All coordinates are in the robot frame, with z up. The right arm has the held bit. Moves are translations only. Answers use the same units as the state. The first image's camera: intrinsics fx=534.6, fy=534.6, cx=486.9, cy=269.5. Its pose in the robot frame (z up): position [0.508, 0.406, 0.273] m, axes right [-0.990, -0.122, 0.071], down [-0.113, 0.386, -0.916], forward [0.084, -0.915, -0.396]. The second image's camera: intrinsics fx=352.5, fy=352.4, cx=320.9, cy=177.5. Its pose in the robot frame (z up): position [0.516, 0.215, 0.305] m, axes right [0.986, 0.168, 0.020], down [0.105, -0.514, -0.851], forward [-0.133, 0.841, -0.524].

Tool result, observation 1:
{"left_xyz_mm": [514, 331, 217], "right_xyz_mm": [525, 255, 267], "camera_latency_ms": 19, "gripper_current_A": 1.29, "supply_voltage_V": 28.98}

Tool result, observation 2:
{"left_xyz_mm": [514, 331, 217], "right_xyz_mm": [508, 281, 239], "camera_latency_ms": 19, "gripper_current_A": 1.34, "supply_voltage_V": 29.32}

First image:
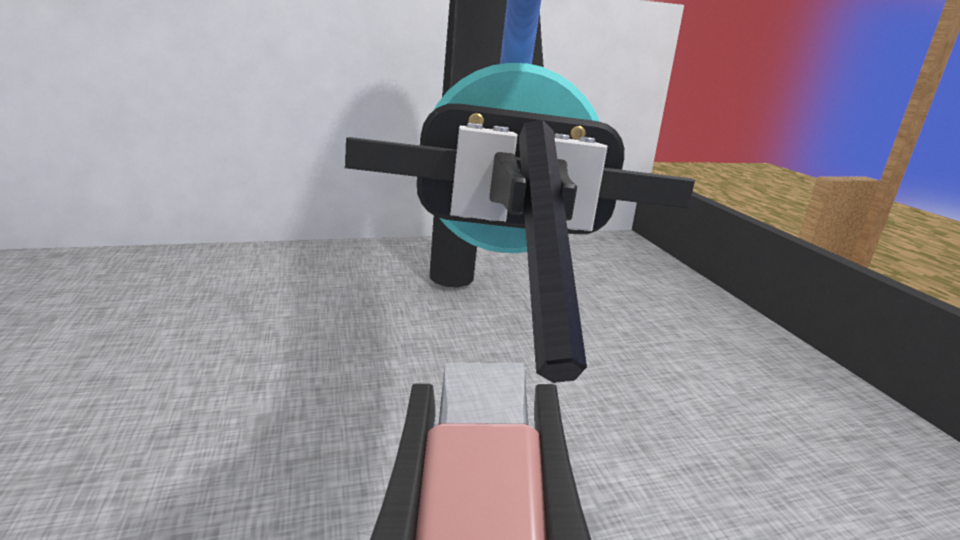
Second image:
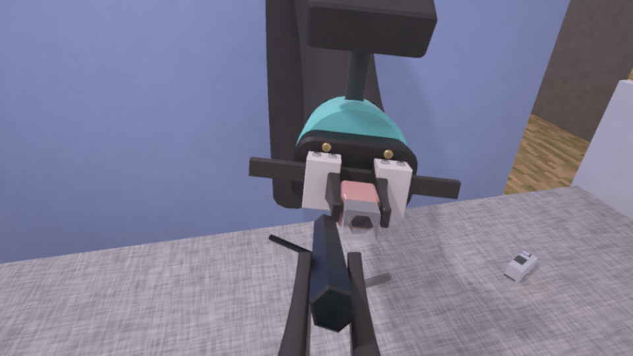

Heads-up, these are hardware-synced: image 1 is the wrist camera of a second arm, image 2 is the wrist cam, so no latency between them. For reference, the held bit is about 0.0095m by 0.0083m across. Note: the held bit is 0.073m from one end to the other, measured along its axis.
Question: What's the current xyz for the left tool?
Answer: [514, 331, 217]
